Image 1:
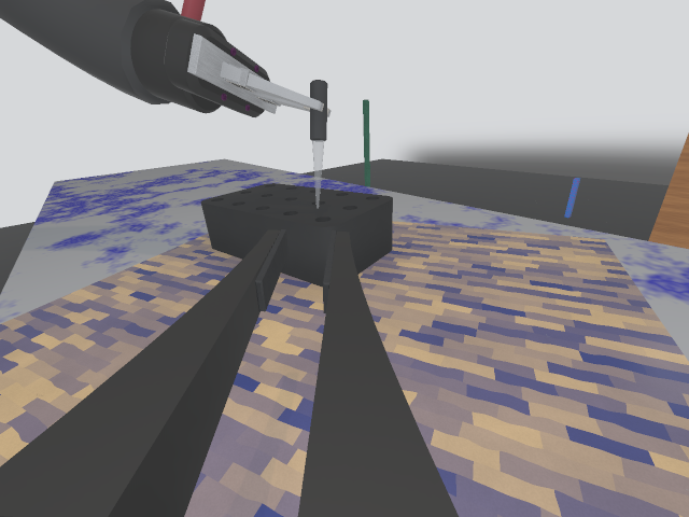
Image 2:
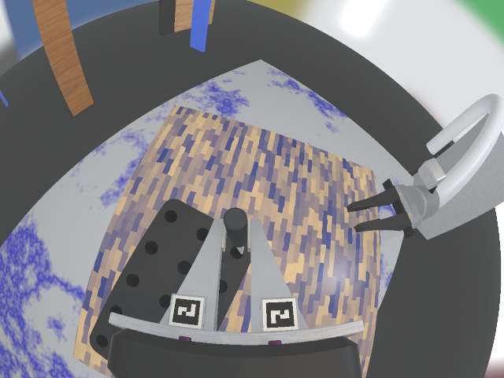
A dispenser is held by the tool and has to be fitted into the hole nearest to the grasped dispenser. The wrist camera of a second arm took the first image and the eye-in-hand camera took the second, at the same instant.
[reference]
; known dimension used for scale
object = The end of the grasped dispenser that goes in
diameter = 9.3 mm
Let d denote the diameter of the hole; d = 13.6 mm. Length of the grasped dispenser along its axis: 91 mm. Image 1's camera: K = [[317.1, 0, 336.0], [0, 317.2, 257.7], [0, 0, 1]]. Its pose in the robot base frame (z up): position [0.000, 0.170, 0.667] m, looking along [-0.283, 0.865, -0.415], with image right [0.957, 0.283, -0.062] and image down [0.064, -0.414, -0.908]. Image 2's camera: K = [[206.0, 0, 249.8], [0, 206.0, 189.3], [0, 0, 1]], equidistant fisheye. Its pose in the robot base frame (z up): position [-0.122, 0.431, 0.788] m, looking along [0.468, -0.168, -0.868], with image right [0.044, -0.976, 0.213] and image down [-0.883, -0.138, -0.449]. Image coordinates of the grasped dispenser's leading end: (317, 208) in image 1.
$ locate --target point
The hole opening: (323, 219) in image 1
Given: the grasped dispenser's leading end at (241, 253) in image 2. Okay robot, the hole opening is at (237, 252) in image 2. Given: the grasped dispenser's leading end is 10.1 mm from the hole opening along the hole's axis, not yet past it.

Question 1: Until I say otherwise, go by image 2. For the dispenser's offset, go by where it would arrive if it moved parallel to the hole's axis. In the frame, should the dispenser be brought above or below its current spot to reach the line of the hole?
Above

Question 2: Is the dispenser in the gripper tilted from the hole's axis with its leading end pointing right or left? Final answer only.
Right

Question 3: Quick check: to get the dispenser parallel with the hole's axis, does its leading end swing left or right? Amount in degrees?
12° left

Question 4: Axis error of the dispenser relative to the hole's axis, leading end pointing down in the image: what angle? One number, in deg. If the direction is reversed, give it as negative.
+2
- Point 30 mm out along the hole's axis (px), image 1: (320, 182)
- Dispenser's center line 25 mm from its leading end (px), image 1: (317, 175)
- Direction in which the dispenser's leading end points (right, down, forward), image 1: [-0.02, 0.97, 0.23]
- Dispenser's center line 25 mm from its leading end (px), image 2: (240, 247)
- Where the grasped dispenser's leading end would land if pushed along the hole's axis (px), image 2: (240, 255)
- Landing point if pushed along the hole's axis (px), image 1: (318, 220)

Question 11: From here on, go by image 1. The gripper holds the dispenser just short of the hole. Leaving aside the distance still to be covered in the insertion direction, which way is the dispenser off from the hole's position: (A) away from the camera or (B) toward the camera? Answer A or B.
B

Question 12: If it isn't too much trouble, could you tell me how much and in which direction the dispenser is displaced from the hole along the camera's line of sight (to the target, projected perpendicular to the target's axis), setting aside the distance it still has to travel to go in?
1.8 mm toward the camera
